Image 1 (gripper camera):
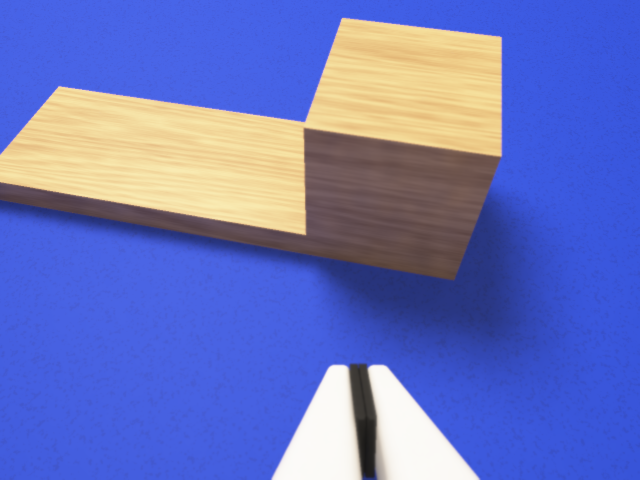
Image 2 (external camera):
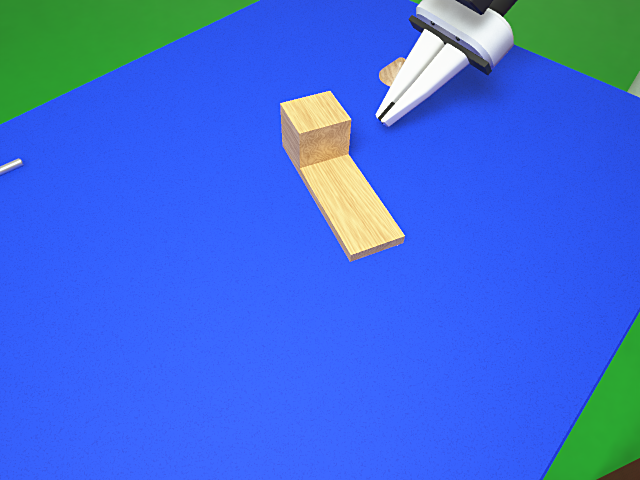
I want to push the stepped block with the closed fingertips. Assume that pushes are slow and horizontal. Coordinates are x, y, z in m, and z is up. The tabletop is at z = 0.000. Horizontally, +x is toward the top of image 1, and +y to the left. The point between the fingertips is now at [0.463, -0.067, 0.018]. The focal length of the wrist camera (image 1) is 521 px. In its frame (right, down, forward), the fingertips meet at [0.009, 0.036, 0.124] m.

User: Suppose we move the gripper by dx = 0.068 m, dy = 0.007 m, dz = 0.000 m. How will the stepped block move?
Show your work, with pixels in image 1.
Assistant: The push goes from [357, 389] to [325, 184].
In image 1, it goes mostly up.
The center of mass is at [320, 154]. Projected to the push's height, it's at [320, 159].
The push's line passes through the center of mass.
Pushing up, through the center of mass, slides it with almost no turn.
Answer: It slides along with almost no turn.
